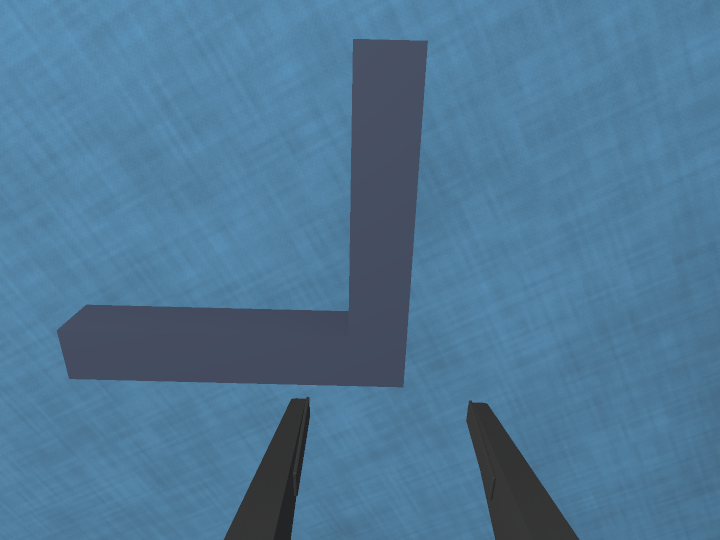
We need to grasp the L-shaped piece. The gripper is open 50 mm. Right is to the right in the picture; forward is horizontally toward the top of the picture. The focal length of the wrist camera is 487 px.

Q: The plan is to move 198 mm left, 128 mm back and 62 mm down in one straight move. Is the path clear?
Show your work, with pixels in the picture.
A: Path of the gripper's tip: (388, 408) to (11, 520)
Height above the table: 93 mm to 30 mm
Nothing is in the way.
Answer: Yes.

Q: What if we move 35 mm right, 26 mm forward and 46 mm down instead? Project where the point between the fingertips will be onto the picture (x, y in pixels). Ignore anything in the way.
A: (477, 276)

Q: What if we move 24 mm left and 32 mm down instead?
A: (321, 353)

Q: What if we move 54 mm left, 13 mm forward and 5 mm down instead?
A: (217, 364)

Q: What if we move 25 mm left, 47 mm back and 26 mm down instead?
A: (320, 459)

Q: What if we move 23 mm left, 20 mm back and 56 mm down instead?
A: (329, 362)

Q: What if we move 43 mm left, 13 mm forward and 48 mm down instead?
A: (275, 302)

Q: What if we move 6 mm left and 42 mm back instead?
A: (368, 505)
